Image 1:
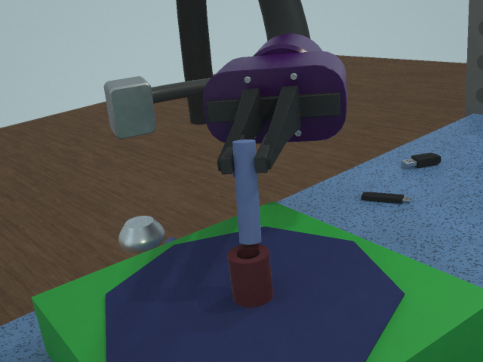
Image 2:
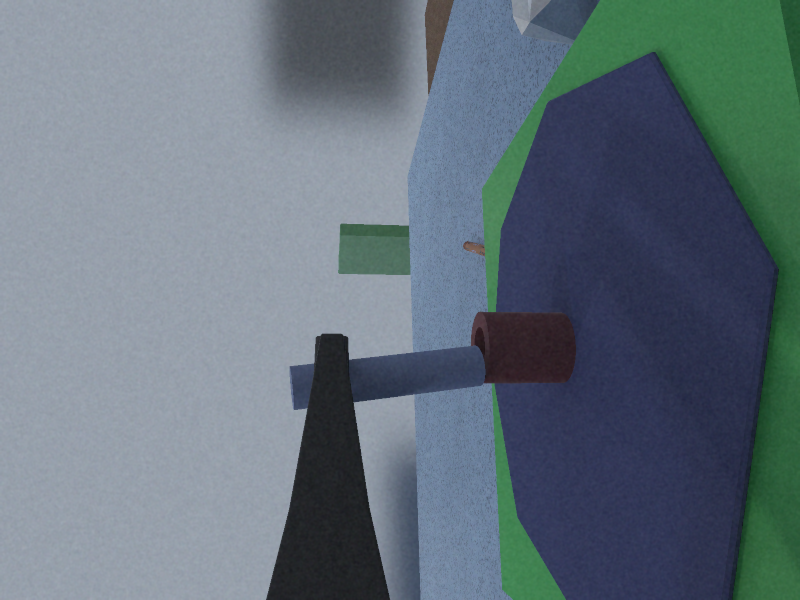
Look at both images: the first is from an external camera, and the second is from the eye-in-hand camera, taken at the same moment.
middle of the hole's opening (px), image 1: (248, 253)
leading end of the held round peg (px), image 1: (250, 241)
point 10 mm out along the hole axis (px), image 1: (246, 236)
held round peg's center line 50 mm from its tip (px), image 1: (244, 154)
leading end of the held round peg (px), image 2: (477, 365)
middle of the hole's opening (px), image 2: (479, 347)
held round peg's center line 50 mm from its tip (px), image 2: (316, 385)
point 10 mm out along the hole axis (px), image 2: (449, 347)
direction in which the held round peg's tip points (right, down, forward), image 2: [0.97, -0.08, 0.24]
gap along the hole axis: 2.7 mm
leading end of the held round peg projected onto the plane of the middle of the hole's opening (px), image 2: (485, 365)
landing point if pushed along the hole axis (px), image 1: (250, 245)

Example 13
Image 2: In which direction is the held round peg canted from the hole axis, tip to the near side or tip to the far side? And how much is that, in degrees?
far side, 7 degrees

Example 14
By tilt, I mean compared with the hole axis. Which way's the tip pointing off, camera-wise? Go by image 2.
Away from the camera.

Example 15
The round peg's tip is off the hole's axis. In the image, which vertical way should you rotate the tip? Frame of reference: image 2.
Down

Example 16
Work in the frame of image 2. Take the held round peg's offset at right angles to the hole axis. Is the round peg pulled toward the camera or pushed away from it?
pulled

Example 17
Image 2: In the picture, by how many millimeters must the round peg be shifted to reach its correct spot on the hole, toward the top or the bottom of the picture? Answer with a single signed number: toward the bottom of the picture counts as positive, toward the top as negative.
-5.8 mm

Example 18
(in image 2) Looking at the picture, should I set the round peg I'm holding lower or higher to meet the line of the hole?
higher

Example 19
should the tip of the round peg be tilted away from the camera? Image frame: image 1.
yes

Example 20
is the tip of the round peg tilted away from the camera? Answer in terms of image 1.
no
